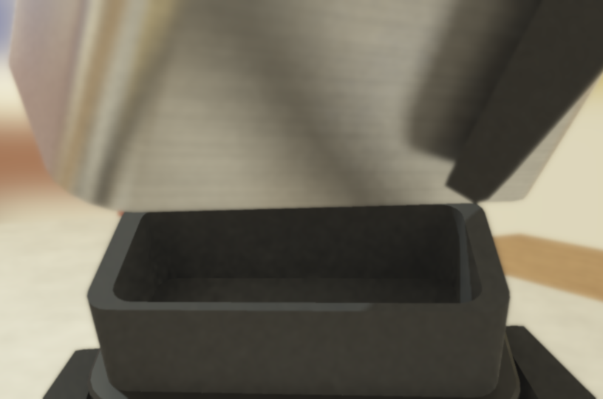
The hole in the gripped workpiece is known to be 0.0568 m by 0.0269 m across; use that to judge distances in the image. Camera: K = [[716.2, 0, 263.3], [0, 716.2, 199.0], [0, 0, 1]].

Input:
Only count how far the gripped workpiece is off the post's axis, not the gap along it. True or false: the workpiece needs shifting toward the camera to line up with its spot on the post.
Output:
False
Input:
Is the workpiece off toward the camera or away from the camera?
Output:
toward the camera
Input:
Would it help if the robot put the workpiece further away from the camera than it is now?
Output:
Yes
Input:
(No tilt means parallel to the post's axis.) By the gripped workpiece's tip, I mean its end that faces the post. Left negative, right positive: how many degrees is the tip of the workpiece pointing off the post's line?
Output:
-21.5°
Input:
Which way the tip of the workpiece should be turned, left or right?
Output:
It should be turned to the right.
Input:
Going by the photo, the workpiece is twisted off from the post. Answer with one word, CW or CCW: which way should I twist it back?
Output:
CW
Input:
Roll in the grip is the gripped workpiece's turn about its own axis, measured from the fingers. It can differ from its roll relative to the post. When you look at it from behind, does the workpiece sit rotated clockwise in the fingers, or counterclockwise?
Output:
clockwise
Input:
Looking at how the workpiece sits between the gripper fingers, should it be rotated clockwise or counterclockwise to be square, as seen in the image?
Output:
Counterclockwise
